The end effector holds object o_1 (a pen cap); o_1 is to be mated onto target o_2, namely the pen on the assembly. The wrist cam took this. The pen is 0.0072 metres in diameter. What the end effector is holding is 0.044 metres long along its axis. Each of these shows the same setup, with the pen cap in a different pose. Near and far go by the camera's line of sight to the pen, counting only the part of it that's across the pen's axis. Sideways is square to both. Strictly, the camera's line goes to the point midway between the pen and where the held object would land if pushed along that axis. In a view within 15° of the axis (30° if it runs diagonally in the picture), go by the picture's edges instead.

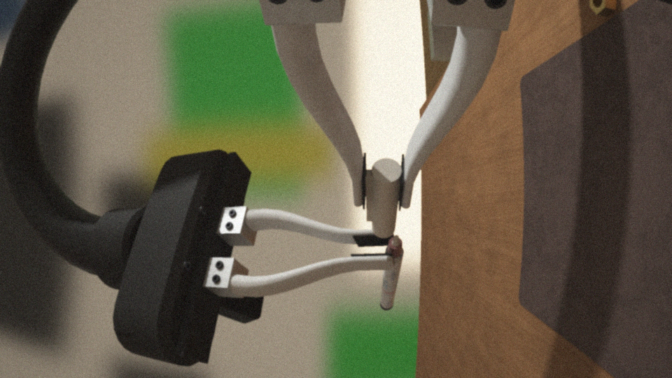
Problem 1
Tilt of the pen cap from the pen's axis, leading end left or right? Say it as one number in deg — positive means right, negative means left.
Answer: 0
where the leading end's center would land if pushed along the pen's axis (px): (383, 230)
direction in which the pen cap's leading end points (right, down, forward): [0.08, 0.55, 0.83]
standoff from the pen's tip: 2.7 mm

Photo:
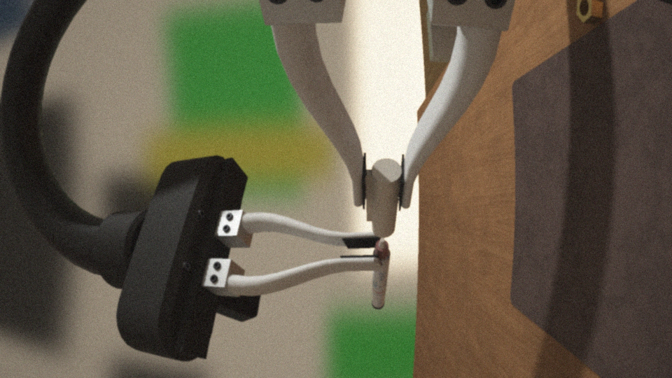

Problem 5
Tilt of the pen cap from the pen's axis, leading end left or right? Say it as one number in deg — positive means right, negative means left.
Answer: 0
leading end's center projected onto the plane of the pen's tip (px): (382, 239)
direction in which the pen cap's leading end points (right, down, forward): [0.08, 0.54, 0.84]
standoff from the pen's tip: 13.0 mm

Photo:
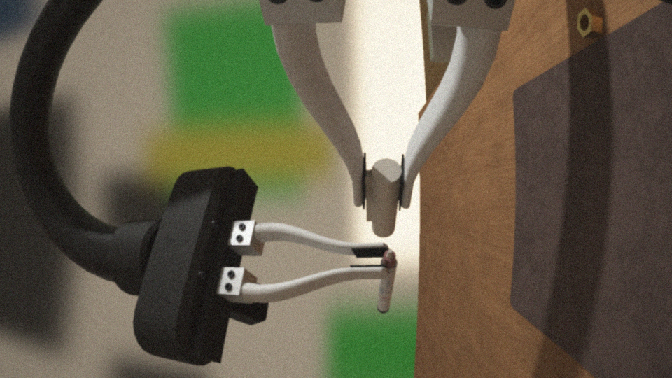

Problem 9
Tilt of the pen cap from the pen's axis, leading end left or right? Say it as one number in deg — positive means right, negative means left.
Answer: 0
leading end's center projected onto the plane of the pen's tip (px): (381, 249)
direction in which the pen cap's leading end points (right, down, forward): [0.08, 0.54, 0.84]
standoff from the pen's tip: 25.5 mm

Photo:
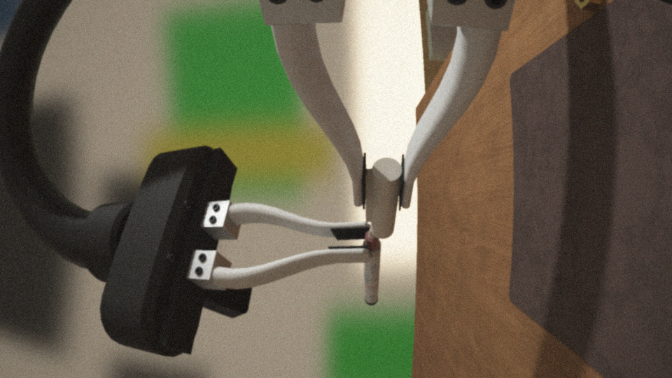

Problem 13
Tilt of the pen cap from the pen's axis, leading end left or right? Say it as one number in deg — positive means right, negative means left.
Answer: -1
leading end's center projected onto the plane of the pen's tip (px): (382, 231)
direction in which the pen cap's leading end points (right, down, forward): [0.06, 0.56, 0.83]
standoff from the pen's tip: 2.7 mm

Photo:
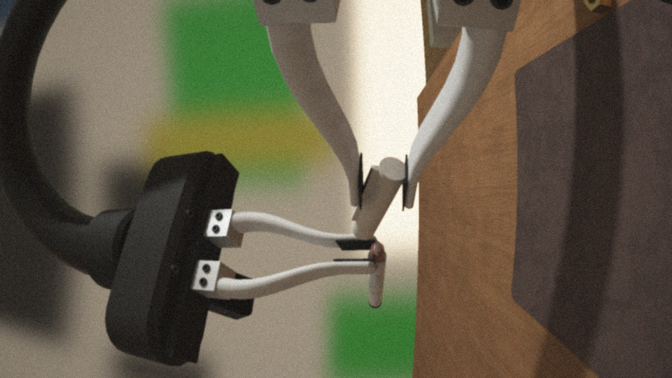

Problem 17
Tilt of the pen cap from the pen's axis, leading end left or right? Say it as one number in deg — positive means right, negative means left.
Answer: -16
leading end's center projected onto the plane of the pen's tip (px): (363, 234)
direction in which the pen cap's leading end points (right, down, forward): [-0.19, 0.58, 0.79]
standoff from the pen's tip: 5.2 mm

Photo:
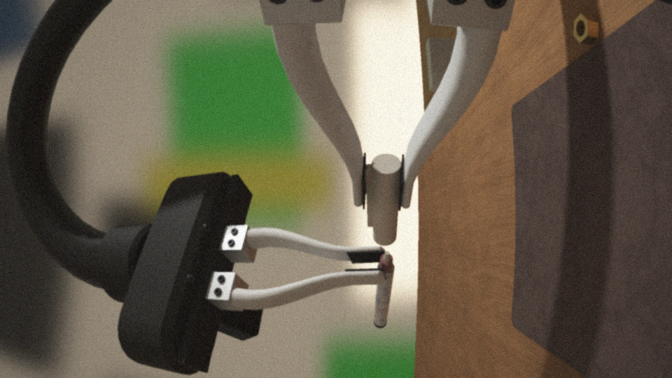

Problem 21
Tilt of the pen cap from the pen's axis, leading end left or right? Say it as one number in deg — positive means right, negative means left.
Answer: 1
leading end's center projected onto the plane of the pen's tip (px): (383, 255)
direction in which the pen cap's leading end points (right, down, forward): [0.08, 0.68, 0.73]
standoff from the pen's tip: 18.3 mm

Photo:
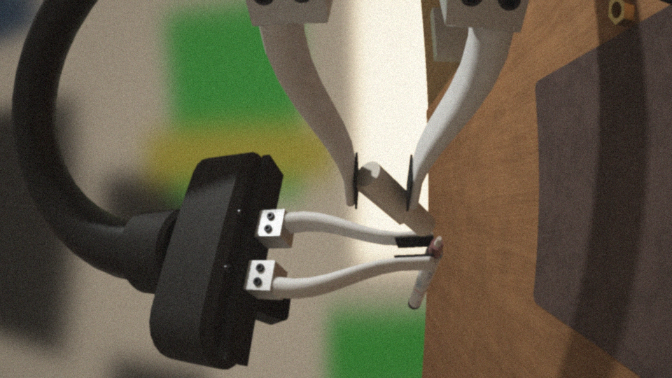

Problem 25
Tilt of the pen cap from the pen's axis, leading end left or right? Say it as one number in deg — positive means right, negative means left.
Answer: 33
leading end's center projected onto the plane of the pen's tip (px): (421, 238)
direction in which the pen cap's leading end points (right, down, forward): [0.62, 0.49, 0.61]
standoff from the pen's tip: 13.7 mm
